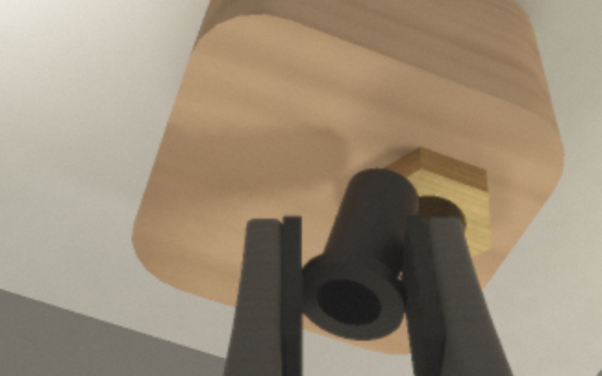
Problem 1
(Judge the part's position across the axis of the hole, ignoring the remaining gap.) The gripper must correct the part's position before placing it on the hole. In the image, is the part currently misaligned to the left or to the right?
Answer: To the left

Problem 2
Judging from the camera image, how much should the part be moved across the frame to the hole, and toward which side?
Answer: 6.5 mm toward the right

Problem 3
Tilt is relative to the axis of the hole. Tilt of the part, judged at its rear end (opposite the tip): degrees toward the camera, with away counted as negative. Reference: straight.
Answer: -3°

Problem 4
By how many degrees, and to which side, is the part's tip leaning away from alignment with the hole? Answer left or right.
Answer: 11 degrees, right

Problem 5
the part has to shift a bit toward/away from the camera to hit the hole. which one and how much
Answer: away, 10.1 mm

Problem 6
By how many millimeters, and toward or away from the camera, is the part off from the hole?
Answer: 10.1 mm toward the camera.

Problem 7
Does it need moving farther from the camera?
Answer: Yes.
